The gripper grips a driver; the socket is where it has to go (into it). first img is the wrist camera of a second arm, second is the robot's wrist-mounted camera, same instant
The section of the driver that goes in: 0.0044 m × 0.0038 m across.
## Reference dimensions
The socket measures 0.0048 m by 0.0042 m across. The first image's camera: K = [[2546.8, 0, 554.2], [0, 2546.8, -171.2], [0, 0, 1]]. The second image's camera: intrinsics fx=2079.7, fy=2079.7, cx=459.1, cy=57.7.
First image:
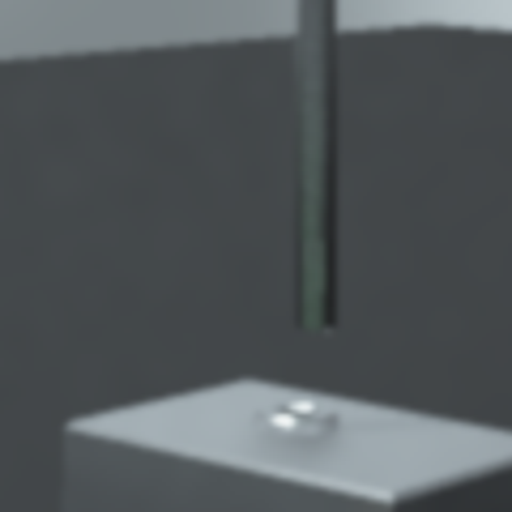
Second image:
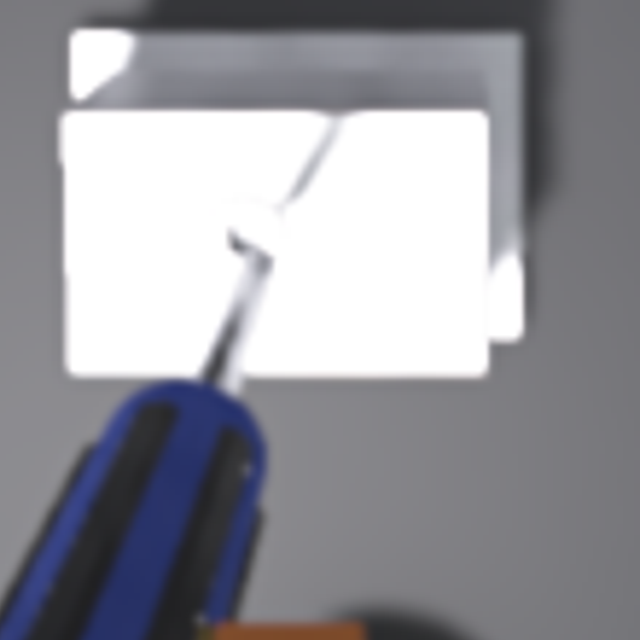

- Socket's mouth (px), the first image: (297, 410)
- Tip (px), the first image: (316, 328)
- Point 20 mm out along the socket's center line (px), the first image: (302, 229)
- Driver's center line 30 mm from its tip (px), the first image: (317, 55)
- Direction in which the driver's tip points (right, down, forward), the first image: [0.00, 1.00, 0.02]
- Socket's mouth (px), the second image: (244, 239)
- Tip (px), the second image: (261, 264)
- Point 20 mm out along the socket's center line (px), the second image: (223, 285)
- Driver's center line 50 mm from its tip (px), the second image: (195, 430)
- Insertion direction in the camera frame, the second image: [0.00, -0.14, 0.99]
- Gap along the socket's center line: 0.95 cm
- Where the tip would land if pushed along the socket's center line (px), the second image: (269, 243)
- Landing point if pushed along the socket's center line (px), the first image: (313, 415)
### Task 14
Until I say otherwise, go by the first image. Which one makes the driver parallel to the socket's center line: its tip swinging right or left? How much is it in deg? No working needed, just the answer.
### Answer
Left, 2°
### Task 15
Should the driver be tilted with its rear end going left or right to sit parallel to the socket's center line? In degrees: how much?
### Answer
Right, 2°
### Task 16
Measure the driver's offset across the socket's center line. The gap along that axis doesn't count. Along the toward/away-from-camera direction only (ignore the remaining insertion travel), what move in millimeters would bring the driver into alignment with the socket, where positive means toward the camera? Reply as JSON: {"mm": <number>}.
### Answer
{"mm": -2.1}
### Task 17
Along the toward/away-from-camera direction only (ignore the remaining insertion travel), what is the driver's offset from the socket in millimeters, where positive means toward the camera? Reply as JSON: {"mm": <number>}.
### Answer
{"mm": 2.1}
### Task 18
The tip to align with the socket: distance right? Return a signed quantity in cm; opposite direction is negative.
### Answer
-0.18
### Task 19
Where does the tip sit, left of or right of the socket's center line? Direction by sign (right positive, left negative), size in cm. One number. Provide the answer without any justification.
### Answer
0.18
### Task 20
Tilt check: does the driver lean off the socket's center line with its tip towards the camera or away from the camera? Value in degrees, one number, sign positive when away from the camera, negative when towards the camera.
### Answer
1
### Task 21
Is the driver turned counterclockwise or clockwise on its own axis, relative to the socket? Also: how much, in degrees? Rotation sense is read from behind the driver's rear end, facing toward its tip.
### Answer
Can't tell exactly from this view: probably between 13° clockwise and 21° counterclockwise. I'd look again from closer, or from another side.
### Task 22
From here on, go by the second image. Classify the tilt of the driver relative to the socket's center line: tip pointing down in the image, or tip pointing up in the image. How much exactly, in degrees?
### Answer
Up, 2°
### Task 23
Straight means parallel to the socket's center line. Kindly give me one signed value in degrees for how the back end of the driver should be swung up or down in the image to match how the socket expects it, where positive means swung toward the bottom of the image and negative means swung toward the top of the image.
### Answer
-2°
